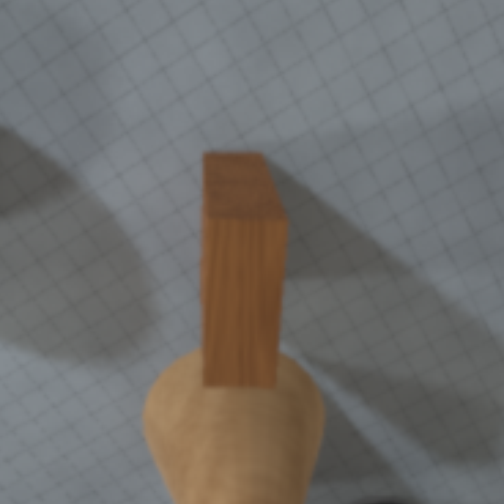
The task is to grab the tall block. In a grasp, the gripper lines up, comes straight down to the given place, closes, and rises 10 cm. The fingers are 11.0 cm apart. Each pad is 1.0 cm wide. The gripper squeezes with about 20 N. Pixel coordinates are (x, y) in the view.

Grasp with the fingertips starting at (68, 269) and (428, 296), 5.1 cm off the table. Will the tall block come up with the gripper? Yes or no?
Yes
